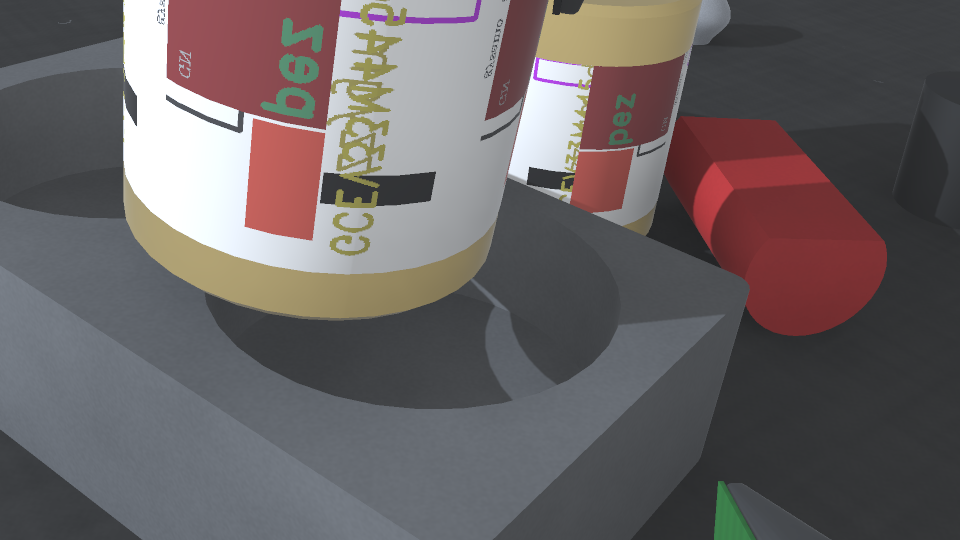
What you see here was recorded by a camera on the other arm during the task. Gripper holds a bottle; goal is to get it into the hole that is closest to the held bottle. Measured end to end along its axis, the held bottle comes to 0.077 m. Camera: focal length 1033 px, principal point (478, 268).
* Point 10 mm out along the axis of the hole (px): (420, 222)
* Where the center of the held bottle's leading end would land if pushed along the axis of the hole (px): (312, 248)
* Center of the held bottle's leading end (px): (313, 217)
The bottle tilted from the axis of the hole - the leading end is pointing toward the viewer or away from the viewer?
Away
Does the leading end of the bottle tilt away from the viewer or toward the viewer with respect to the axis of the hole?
Away
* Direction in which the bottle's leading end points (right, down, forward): [-0.19, 0.82, 0.54]
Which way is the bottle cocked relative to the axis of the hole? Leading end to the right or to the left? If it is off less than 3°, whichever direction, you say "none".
Left
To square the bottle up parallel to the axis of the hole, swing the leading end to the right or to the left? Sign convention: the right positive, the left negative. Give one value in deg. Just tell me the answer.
5
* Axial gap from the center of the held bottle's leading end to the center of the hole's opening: 6 mm
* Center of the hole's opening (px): (416, 275)
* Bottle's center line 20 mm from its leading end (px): (326, 108)
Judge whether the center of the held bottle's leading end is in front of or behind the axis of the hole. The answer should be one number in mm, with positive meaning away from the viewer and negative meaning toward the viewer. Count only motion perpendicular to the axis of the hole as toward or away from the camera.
7
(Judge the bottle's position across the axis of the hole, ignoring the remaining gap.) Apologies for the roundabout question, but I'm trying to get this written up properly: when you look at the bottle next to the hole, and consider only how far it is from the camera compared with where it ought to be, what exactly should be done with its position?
Move it closer to the camera
